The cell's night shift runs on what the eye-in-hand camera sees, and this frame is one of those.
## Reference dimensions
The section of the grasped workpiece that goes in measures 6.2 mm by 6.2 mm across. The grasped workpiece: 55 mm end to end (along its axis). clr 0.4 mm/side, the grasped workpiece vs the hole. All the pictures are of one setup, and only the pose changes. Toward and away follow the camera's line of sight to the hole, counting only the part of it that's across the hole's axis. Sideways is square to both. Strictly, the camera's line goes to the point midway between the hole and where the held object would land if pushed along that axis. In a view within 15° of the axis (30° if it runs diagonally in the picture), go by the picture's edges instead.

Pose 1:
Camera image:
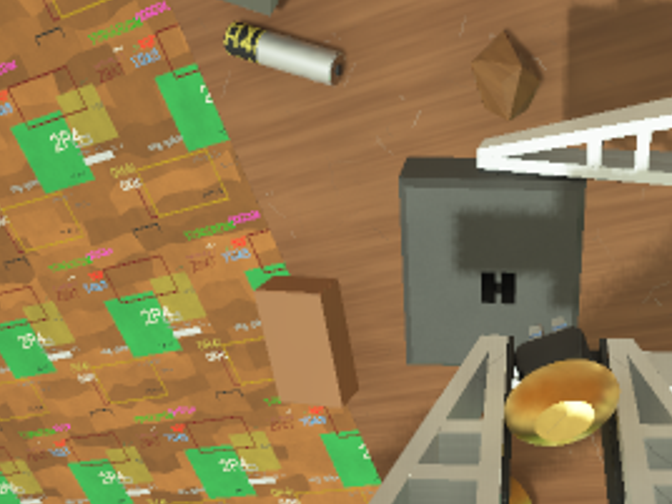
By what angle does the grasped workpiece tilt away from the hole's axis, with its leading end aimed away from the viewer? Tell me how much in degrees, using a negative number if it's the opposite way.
18
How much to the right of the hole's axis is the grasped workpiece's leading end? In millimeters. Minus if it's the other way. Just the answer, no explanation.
10
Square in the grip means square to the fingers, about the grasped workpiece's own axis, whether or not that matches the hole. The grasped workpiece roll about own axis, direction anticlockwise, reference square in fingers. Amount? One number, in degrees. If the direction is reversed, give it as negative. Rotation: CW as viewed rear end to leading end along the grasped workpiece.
21
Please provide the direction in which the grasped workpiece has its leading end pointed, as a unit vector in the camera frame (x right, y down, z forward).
[0.02, -0.18, 0.98]

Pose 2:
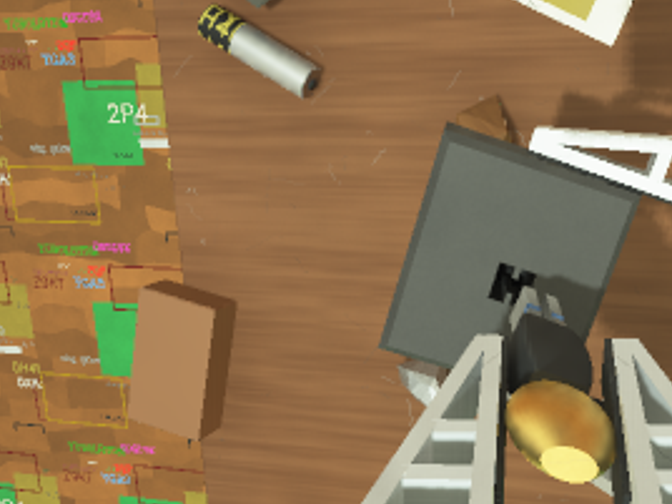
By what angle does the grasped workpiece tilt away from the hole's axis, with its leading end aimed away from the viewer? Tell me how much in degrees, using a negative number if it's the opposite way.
-2
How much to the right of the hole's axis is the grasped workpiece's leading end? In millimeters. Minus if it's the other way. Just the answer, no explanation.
3
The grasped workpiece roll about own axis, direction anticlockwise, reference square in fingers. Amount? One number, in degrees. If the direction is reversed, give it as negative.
-22
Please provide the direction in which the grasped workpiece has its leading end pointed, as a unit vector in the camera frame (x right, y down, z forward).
[-0.05, -0.37, 0.93]

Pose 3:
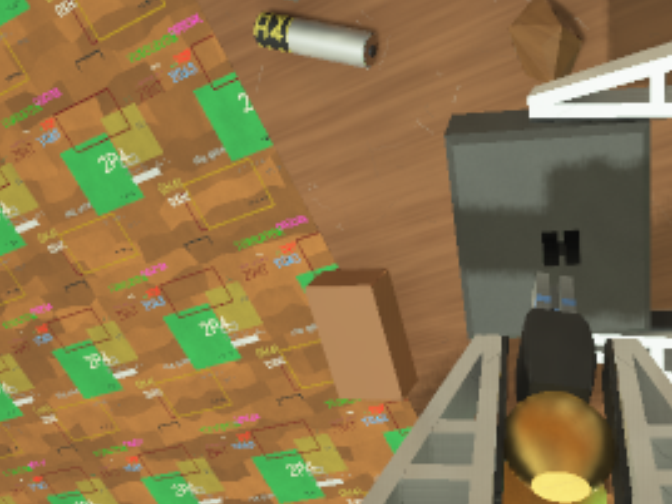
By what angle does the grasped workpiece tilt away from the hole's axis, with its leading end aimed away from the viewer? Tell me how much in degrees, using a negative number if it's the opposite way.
1
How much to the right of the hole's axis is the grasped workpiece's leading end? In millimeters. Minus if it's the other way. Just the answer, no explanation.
-2
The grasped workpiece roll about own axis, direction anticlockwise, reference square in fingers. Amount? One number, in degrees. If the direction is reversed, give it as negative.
-8
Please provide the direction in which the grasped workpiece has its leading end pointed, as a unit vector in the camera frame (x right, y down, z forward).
[0.02, -0.48, 0.88]

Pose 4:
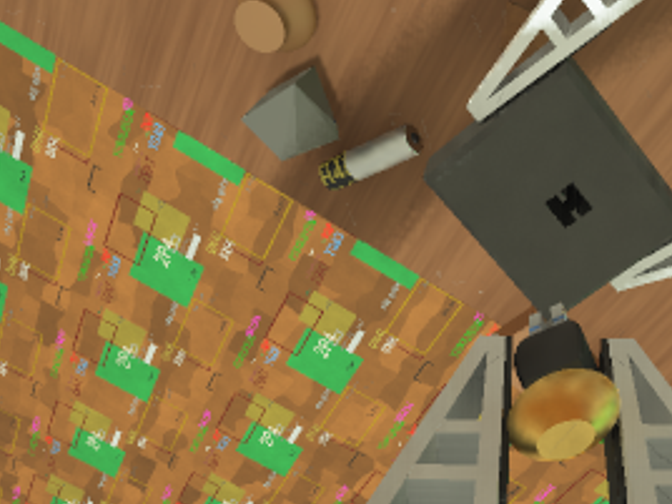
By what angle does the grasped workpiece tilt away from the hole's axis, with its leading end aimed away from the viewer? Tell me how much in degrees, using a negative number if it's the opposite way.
13
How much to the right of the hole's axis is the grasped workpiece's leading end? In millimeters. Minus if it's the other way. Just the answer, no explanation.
-5
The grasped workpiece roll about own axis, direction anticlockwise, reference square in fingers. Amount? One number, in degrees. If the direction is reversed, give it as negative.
25
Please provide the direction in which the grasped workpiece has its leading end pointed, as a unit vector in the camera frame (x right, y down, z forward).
[0.01, -0.26, 0.96]

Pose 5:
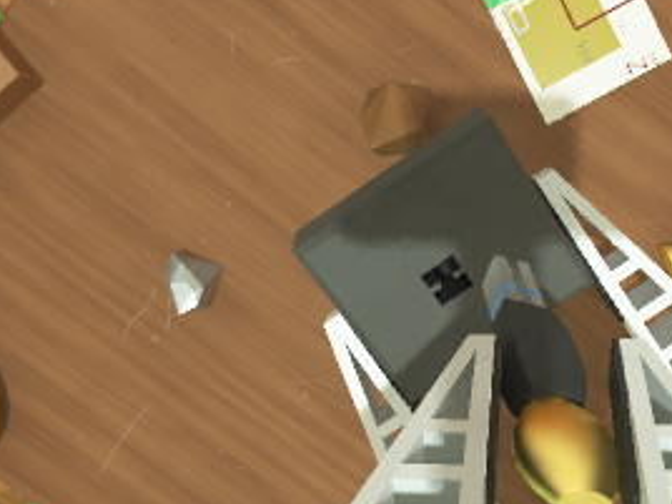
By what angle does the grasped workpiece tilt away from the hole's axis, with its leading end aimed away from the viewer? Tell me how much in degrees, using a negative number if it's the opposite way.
-13
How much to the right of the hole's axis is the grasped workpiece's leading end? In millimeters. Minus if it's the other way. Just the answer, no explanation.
10
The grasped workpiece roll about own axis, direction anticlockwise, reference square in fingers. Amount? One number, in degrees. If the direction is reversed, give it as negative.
-21
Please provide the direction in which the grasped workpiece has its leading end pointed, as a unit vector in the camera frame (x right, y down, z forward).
[-0.18, -0.57, 0.80]

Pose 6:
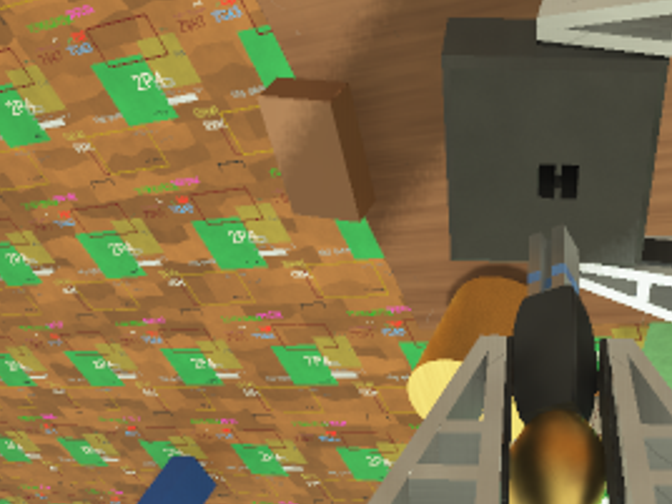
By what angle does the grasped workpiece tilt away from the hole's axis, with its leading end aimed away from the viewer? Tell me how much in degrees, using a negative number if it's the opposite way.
-4
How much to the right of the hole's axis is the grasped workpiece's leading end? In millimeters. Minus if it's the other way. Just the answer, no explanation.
-1
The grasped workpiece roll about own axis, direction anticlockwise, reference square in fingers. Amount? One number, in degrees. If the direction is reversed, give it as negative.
26
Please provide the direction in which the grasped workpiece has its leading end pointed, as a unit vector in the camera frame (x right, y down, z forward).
[0.03, -0.75, 0.67]

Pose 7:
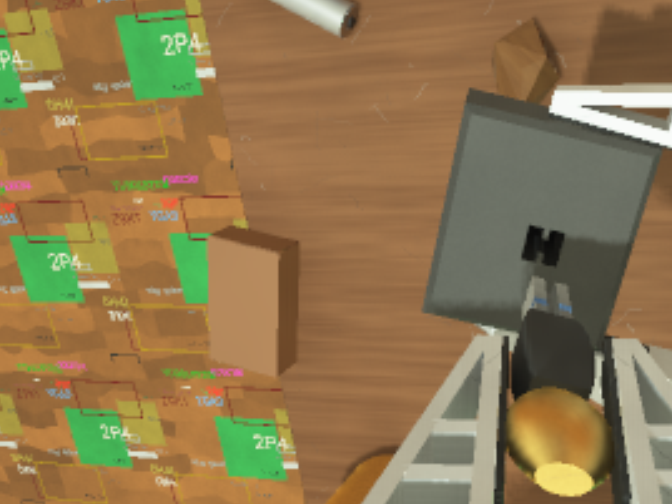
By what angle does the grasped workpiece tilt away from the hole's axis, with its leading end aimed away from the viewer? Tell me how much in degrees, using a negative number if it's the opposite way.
0
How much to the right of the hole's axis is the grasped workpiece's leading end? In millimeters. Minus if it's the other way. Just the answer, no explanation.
0
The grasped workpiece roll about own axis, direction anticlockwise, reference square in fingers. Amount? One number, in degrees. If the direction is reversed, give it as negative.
-16
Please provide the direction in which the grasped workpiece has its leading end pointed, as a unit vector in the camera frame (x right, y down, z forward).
[-0.01, -0.44, 0.90]

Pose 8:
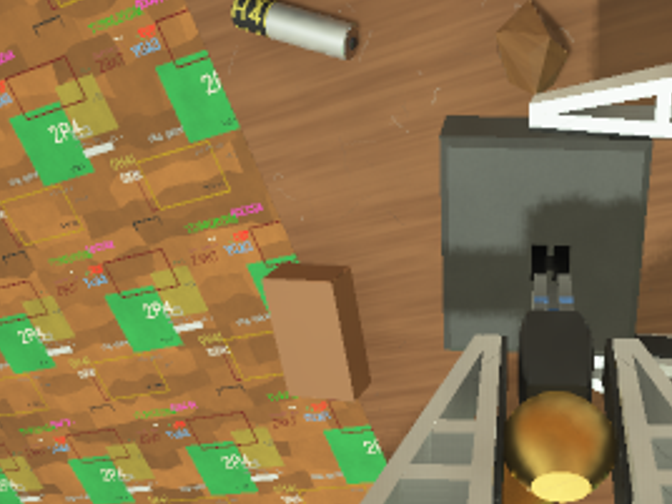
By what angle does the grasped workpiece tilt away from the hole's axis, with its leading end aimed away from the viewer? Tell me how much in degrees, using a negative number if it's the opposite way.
0
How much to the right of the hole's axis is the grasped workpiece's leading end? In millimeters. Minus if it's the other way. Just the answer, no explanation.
0
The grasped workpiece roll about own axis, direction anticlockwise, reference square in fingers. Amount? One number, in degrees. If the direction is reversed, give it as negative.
0
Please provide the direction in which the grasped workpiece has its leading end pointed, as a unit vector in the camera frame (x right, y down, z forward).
[0.02, -0.48, 0.88]
